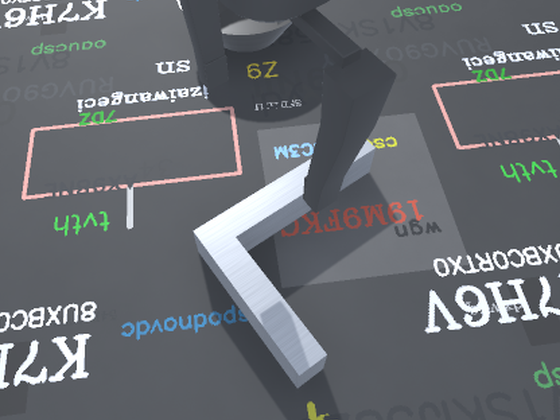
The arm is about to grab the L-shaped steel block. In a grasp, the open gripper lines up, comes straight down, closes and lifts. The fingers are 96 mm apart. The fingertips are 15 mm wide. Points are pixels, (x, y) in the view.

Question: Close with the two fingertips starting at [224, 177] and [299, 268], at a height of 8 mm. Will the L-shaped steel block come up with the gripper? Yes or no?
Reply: Yes
